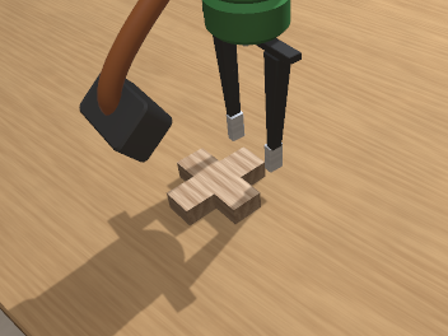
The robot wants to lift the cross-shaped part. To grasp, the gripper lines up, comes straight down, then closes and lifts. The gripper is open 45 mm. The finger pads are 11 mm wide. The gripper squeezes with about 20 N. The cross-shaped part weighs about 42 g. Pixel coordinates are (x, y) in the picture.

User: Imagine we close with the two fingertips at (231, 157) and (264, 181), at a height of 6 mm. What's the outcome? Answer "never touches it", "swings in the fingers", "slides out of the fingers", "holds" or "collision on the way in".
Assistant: holds
